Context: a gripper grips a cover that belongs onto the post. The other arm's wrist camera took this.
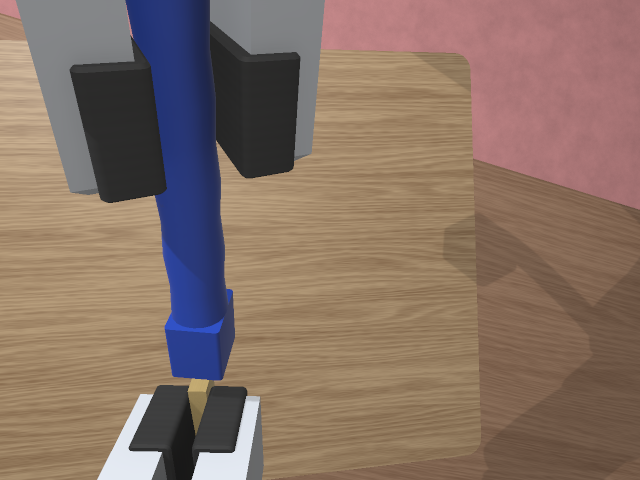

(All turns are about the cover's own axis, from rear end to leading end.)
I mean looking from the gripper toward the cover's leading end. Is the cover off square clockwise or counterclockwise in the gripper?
clockwise
